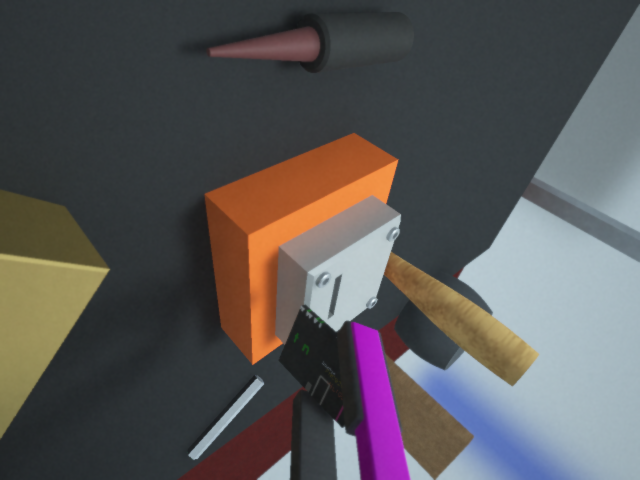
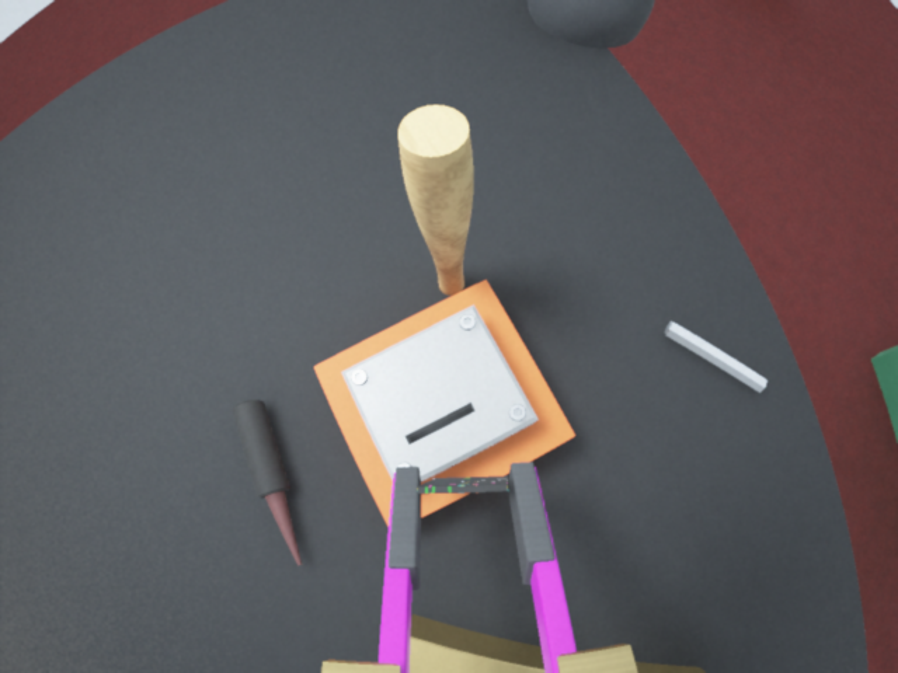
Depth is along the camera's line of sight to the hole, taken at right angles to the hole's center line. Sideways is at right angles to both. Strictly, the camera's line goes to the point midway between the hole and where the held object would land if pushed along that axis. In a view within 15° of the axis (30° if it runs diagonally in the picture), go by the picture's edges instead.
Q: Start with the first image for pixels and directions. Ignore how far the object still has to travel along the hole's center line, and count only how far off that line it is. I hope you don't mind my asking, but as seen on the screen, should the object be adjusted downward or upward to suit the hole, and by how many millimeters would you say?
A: Upward, 19.5 mm

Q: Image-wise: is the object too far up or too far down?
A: Too far down

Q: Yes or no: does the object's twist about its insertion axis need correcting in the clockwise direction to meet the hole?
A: No

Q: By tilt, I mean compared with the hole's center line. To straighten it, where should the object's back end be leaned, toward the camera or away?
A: It should be leaned away from the camera.

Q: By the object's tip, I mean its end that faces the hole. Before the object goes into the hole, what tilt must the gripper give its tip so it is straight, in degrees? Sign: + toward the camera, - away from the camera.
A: +5°

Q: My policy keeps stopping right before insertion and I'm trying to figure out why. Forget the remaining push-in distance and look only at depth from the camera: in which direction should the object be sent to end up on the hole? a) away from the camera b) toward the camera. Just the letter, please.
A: a

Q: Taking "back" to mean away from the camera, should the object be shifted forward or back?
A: back

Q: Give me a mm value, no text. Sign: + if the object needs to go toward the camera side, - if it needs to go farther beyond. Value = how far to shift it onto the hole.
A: -9.8

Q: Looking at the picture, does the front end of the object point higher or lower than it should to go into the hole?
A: lower
